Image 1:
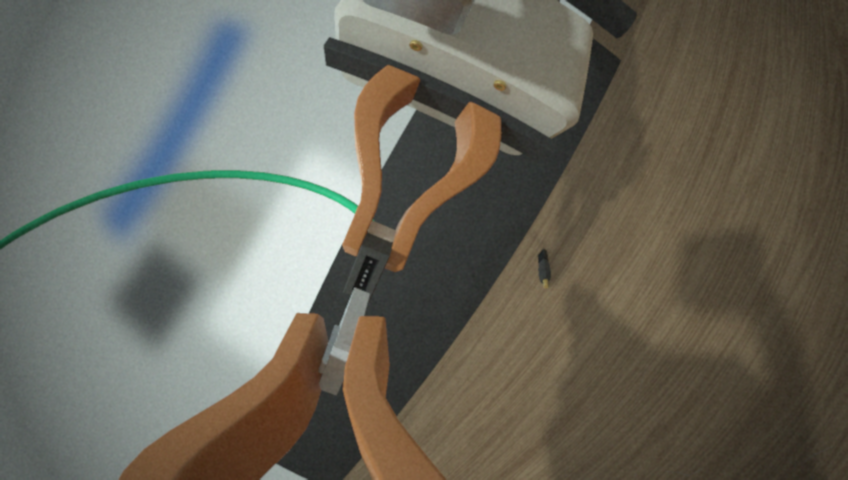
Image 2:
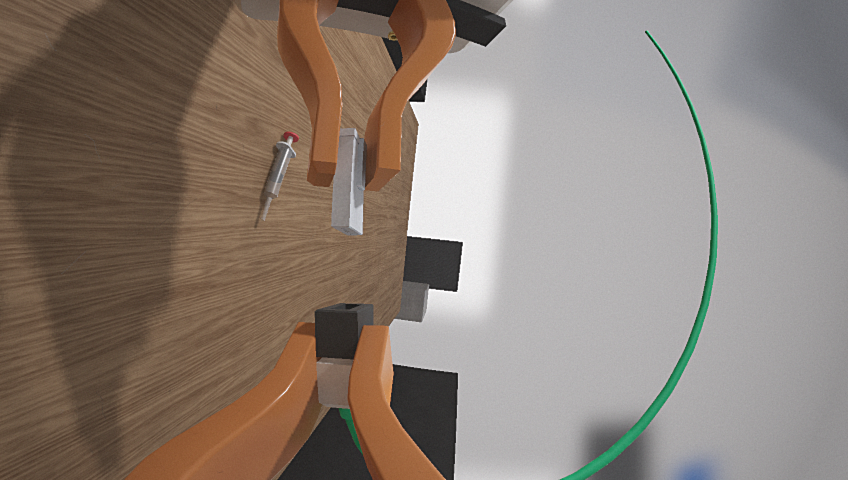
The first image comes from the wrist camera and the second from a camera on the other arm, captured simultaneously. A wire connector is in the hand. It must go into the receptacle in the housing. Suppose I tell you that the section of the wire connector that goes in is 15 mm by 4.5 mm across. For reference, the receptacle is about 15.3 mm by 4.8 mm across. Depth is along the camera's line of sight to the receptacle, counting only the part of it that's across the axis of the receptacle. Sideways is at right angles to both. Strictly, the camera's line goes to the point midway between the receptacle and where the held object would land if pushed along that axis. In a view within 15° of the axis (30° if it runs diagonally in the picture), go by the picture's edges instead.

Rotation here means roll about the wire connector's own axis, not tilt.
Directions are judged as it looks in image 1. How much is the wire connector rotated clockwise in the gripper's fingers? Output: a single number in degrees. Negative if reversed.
+24
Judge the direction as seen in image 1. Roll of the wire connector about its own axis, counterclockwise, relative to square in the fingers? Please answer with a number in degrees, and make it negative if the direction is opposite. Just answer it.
-24
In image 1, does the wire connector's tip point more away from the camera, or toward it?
Away
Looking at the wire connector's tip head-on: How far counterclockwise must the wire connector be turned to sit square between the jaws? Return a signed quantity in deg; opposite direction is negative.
-24
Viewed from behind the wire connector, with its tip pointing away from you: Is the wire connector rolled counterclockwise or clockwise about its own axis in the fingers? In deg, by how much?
Clockwise, 24°
